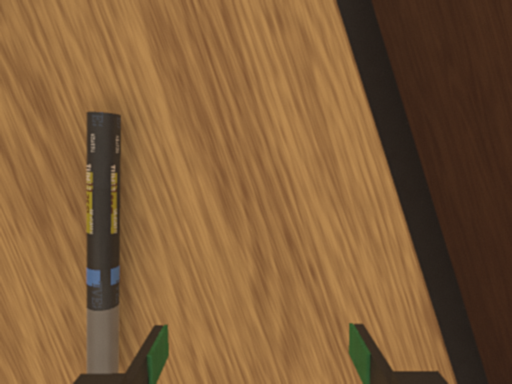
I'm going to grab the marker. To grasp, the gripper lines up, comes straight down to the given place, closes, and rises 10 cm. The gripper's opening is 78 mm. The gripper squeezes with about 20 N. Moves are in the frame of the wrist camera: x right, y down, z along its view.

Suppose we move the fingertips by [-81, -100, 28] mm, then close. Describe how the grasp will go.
It's held firmly, and lifts cleanly.

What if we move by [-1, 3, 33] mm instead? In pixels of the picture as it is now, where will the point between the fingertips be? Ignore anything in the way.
[256, 316]

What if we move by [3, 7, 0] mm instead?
[264, 355]

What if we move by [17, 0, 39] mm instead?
[289, 308]

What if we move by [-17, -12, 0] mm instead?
[218, 310]
